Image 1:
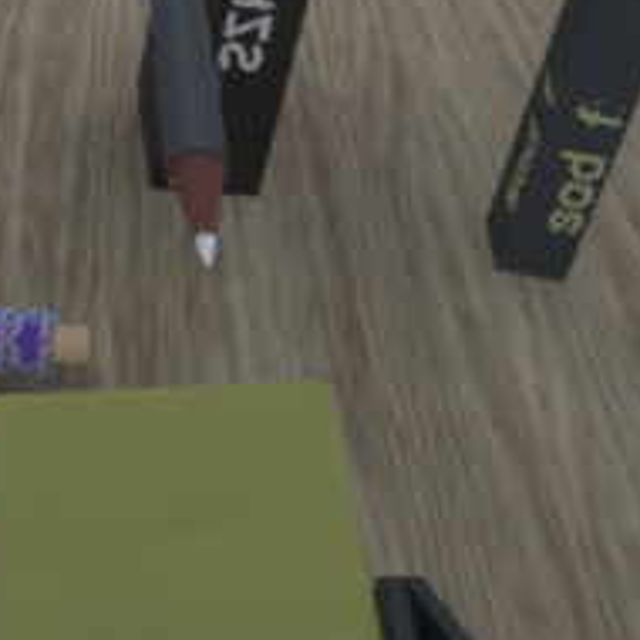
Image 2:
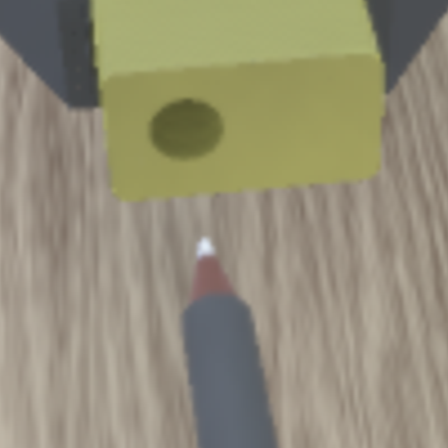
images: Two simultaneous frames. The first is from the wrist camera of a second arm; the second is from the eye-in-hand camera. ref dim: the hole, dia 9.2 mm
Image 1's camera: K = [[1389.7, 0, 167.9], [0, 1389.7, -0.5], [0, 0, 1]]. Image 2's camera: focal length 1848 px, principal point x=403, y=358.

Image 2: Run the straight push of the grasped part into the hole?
Not yet. Swing the grasped part's rear end 3 degrees to the far side, pivoting on its leading end. Move the grasped part 1.4 mm to the far side. Then guide it straight in.
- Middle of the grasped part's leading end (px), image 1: x=208, y=265
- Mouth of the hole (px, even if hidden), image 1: x=227, y=445
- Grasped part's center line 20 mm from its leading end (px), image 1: x=193, y=144
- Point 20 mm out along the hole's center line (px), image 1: x=210, y=298
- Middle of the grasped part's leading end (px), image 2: x=203, y=241
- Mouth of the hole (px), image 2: x=186, y=130
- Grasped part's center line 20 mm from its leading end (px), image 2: x=222, y=350
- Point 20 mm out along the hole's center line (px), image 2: x=201, y=230
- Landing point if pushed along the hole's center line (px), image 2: x=185, y=121
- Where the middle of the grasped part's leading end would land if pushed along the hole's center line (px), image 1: x=228, y=436
